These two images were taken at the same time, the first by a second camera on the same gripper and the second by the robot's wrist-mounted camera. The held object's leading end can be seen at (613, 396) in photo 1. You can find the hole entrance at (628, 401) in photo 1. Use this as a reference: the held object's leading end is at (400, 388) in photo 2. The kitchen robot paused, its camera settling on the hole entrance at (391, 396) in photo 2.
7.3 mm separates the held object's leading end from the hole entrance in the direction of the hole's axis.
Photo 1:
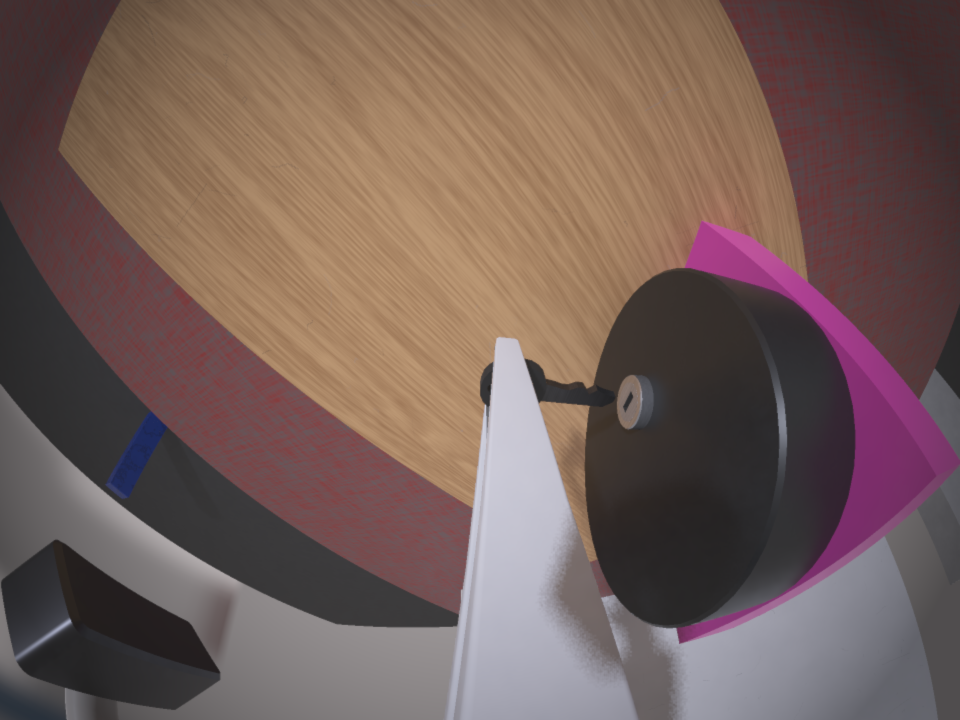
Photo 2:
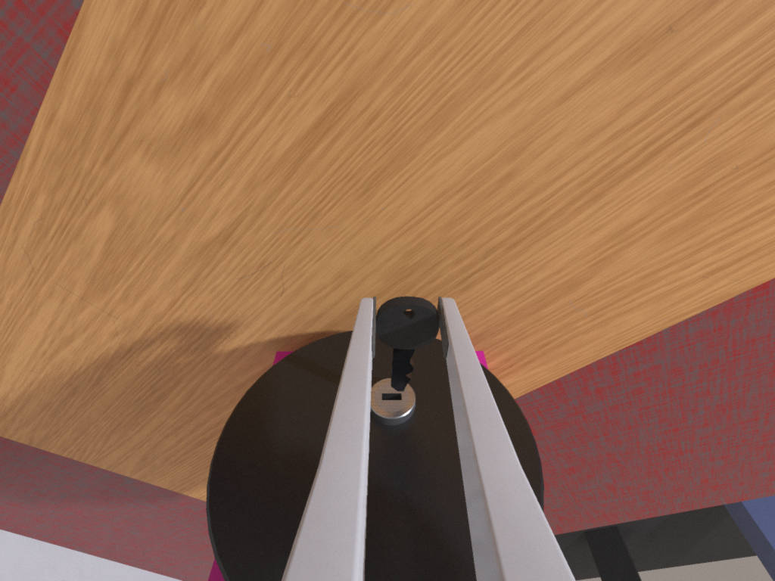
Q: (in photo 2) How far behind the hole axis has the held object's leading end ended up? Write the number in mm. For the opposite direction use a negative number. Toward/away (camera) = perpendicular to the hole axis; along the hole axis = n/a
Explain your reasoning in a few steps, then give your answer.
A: Photo 2: tip at (400, 388), hole at (391, 396)
Photo 1: tip at (613, 396), hole at (628, 401)
Let g be the gap along the axis, d the offset away from photo 2's camera, and s the offset to the right in photo 2
s ≈ 3.3 mm
In photo 2 it looks 3.1 mm out along the axis: 0.56 g + 0.83 d - 0.02 s = 3.1
In photo 1 it looks 5.0 mm out along the axis: 0.89 g + 0.31 d - 0.33 s = 5.0
Solving: g = 7.2 mm, d = -1.0 mm
Answer: -1.0
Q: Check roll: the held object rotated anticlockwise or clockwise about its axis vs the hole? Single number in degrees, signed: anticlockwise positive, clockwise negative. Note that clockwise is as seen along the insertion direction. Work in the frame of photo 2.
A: 0
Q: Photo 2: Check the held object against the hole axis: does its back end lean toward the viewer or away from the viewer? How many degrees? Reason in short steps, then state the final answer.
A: If it were straight, the held object would be seen about 36° from end-on
It's seen about 36° from end-on
Its back end leans 36 - 36 = 0°
Answer: 0°
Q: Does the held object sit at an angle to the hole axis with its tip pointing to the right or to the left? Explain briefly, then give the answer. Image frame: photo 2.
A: Tip at (400, 388)
30 mm back along its center line: (406, 333)
If it were straight, that would be at (402, 332)
The difference has a component of 3.7 px to the right
At about 3.08 px/mm, that's 3.7 / 3.08 = 1.2 mm
Its back end leans asin(1.2 / 30) = 2° that way, so its tip points to the left
Answer: left
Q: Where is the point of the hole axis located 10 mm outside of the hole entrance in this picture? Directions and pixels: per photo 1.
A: (602, 400)
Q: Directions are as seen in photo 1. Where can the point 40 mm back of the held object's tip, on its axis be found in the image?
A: (494, 384)
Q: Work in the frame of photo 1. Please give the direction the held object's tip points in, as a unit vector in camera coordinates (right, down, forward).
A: [0.99, 0.12, 0.10]
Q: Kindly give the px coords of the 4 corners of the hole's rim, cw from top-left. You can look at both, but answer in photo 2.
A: (381, 393), (401, 393), (401, 400), (381, 400)
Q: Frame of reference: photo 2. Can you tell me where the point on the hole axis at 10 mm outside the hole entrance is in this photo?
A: (391, 381)
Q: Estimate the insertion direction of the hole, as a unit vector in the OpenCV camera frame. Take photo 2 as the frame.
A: [0.00, 0.77, 0.64]
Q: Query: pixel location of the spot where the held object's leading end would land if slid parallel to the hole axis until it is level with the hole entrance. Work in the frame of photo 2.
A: (400, 399)
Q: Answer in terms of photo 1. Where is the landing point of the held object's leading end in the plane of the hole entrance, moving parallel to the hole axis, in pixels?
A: (632, 398)
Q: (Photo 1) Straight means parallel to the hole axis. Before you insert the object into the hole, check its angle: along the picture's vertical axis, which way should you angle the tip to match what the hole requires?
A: Up
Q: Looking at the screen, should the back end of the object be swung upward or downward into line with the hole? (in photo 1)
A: downward
